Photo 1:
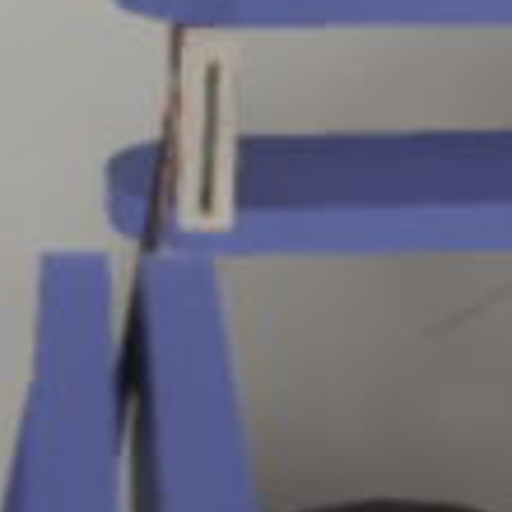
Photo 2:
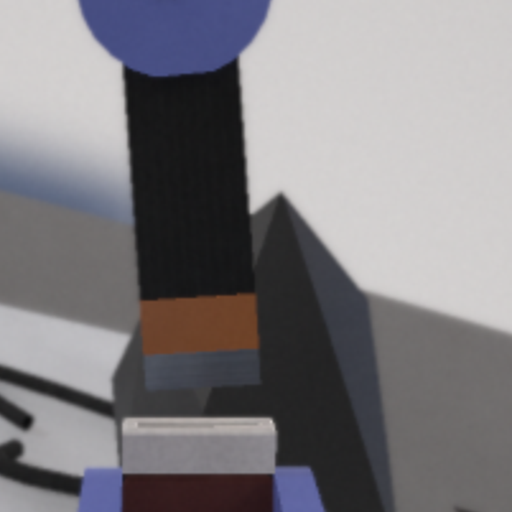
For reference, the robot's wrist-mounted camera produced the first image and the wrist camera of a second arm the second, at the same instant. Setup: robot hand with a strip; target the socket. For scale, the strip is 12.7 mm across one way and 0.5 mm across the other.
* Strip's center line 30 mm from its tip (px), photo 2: (184, 113)
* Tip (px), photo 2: (203, 387)
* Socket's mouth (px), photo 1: (209, 139)
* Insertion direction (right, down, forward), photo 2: [0.00, 0.96, 0.29]
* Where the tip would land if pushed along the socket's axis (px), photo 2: (203, 412)
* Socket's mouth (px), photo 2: (198, 423)
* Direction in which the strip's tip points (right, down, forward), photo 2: [0.07, 0.98, 0.17]
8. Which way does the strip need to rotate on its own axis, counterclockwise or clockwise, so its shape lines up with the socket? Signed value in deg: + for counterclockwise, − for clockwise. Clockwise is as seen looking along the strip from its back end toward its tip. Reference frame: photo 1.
3.6
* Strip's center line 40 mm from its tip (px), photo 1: (123, 384)
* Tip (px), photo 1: (169, 142)
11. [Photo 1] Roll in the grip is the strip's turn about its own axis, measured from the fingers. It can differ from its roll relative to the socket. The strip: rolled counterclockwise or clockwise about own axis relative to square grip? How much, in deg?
Clockwise, 3.4 degrees
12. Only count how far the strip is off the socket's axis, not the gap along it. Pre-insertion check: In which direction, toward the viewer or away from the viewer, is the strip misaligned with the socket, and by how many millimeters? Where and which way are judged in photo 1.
Toward the viewer, 1 mm
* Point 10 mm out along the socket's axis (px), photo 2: (199, 334)
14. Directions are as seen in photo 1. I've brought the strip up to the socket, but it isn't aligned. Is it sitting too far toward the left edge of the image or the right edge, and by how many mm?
The left edge, 3 mm
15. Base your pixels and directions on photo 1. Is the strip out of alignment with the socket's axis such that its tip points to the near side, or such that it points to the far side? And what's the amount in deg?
Near side, 2.7 degrees
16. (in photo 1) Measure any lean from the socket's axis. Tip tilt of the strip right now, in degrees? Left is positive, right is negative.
-7.5°
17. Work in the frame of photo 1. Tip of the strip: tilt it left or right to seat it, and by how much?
Left by 7.5°
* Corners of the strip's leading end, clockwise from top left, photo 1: (173, 70), (180, 71), (165, 213), (158, 212)
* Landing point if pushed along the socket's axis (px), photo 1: (167, 131)
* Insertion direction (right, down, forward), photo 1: [0.00, -0.25, 0.97]
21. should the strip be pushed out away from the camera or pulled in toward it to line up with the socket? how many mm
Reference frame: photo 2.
pulled in toward the camera, 4 mm
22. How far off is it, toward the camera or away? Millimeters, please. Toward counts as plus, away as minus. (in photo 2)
-4 mm
